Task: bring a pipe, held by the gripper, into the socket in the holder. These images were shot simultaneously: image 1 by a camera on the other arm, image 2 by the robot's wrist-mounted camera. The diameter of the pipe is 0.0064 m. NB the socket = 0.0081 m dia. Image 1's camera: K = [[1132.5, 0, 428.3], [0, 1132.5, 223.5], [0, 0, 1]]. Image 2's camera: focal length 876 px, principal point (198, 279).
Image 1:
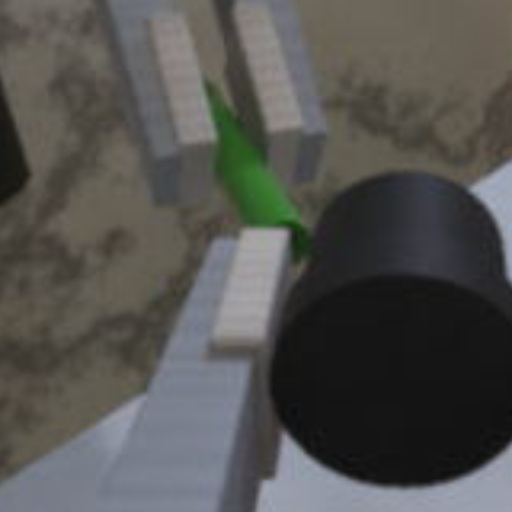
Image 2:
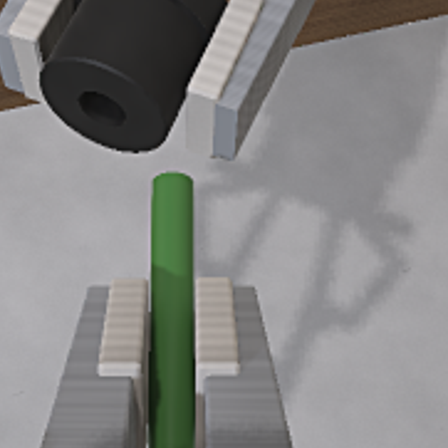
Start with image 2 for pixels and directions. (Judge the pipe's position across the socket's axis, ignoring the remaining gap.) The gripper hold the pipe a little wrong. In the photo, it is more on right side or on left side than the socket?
Right side

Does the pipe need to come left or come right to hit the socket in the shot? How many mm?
Left, 15 mm

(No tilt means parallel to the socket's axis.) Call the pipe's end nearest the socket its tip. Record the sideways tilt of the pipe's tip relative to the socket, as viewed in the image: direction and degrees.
Left, 21°

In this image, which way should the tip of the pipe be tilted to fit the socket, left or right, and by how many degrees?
Right, 21 degrees
